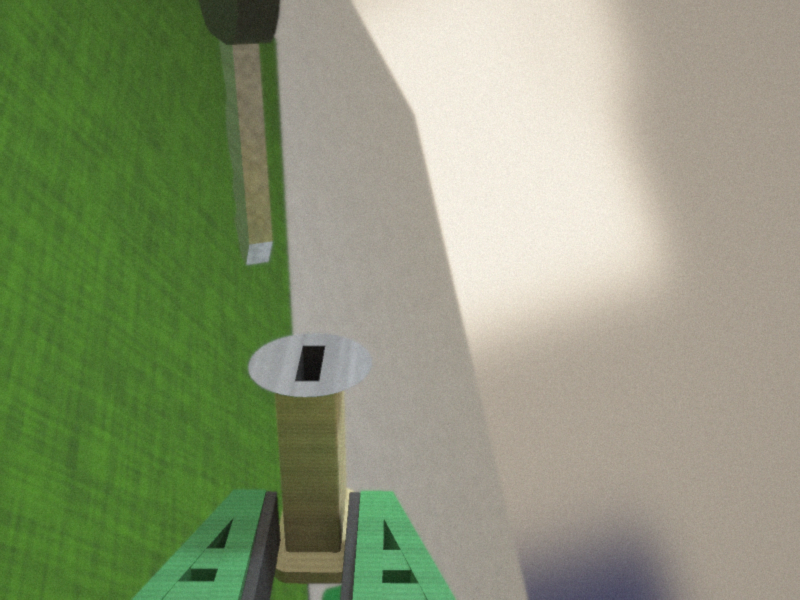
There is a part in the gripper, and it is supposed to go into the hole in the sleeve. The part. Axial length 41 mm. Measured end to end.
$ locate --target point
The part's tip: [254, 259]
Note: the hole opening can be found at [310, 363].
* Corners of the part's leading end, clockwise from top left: [241, 256], [263, 253], [268, 261], [246, 264]
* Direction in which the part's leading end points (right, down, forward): [-0.01, 0.89, 0.45]
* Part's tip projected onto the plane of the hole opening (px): [263, 370]
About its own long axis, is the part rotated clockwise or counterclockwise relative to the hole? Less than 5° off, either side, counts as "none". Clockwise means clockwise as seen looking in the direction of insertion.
Counterclockwise
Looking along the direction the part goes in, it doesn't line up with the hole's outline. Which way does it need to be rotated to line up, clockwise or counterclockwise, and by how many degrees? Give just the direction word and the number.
clockwise 22.1
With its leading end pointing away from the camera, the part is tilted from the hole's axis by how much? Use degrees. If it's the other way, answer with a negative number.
-0.1
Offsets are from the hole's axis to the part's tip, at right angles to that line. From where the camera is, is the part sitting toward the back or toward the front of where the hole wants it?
front
